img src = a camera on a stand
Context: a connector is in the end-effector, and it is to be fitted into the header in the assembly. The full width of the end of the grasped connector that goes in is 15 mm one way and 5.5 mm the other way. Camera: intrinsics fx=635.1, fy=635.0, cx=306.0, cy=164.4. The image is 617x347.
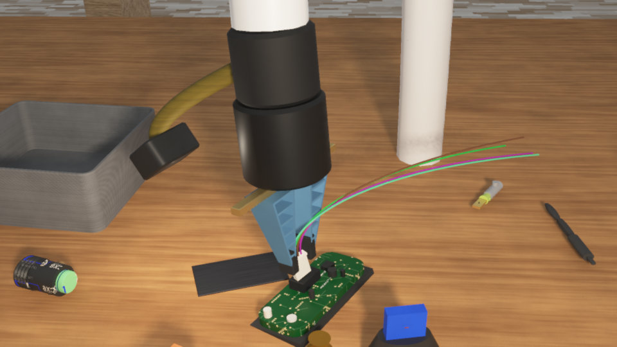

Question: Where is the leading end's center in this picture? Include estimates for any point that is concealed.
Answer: [302, 274]

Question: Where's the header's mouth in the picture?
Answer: [304, 274]

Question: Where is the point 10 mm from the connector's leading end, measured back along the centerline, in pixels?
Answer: [299, 266]

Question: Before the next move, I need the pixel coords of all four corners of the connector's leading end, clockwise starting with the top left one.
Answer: [293, 278], [307, 267], [311, 270], [297, 281]

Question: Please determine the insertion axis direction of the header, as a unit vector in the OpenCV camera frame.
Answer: [0.09, 0.91, 0.41]

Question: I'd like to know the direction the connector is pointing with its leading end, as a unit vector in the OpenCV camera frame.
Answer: [0.22, 0.79, 0.57]

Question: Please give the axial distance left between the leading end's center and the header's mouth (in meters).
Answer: 0.0024

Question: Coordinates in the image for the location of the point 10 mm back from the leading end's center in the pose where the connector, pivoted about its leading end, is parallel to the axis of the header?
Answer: [301, 264]

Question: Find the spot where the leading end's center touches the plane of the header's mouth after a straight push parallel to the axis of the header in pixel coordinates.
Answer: [302, 276]

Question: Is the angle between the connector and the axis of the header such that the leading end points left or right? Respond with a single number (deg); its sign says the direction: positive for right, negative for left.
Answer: 8

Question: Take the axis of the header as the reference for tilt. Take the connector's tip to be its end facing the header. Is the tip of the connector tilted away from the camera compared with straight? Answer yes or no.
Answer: yes

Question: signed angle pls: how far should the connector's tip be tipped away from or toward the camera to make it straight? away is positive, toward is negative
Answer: -11°

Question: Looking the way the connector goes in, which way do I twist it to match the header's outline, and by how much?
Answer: Counterclockwise, 17°

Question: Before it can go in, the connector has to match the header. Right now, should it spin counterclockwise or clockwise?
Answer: counterclockwise

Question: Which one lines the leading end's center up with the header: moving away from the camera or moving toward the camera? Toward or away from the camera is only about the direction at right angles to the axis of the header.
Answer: Away

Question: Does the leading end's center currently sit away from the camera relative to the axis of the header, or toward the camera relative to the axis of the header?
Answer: Toward

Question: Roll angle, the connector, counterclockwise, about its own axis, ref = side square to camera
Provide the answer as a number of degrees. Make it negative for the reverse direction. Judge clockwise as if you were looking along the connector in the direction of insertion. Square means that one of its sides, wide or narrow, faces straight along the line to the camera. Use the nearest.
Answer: 28

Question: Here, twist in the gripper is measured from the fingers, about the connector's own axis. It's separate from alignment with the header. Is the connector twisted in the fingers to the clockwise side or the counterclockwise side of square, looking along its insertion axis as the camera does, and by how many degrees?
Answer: the clockwise side, 17 degrees

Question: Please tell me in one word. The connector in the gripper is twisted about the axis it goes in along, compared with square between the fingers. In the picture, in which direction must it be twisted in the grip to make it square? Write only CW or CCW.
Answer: CCW
